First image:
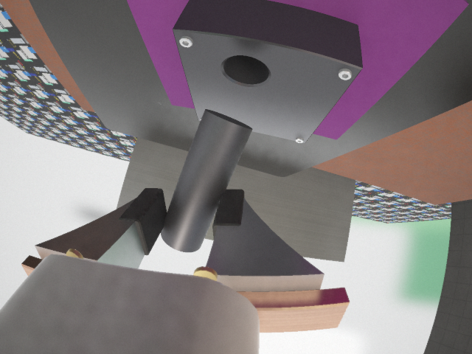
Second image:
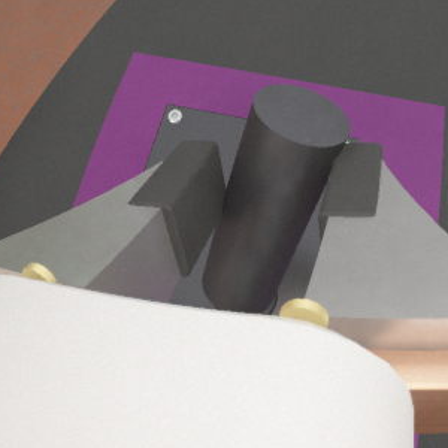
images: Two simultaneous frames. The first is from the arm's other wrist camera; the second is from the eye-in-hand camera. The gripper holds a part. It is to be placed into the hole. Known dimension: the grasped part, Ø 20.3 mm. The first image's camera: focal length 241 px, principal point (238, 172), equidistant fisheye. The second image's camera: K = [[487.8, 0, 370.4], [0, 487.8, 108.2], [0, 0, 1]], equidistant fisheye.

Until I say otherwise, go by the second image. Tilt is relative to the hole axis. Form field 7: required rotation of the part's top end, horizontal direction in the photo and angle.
Left, 15°
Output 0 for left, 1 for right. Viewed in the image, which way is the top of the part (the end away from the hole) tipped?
1
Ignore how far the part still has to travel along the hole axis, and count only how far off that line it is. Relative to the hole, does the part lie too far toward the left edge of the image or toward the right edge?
It lies too far toward the right edge.
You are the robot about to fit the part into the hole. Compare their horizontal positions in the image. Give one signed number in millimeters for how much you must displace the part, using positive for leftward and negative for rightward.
+1.5 mm
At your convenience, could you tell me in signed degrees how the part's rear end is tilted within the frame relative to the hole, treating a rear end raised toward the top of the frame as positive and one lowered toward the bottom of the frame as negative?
+27°
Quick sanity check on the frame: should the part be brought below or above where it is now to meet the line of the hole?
Above
